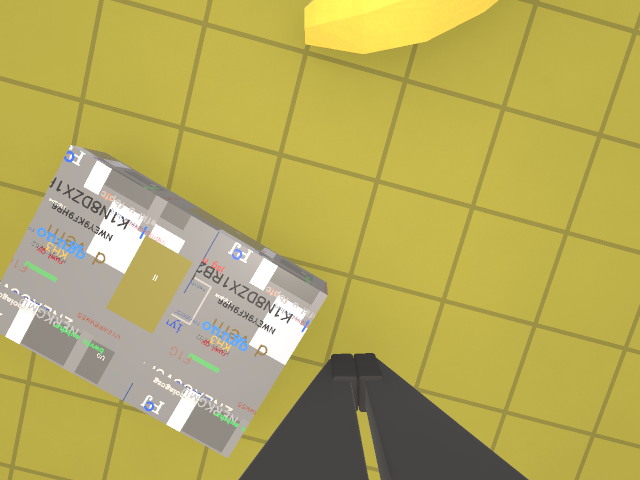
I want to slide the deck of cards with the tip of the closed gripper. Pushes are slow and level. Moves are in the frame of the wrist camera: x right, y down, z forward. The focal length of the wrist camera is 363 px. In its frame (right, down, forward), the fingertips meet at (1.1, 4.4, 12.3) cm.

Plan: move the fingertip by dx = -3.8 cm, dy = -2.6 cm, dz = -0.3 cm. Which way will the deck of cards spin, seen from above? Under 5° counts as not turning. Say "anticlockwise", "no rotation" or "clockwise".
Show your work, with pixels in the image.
The push goes from (353, 368) to (238, 292).
In the image, it goes mostly left.
The center of mass is at (165, 301).
The push's line passes above the center of mass.
Pushing left, above the center of mass, turns it counterclockwise.
Answer: anticlockwise
